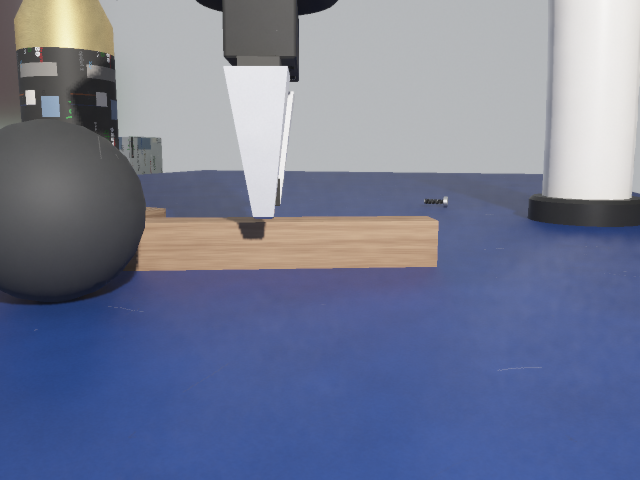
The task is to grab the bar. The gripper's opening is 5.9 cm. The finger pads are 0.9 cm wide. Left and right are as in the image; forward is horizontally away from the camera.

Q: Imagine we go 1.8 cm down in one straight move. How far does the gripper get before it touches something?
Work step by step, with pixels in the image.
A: Path of the gripper's tip: (268, 211) to (268, 246)
Height above the table: 2.7 cm to 1.0 cm
Nothing is in the way.
Answer: All the way
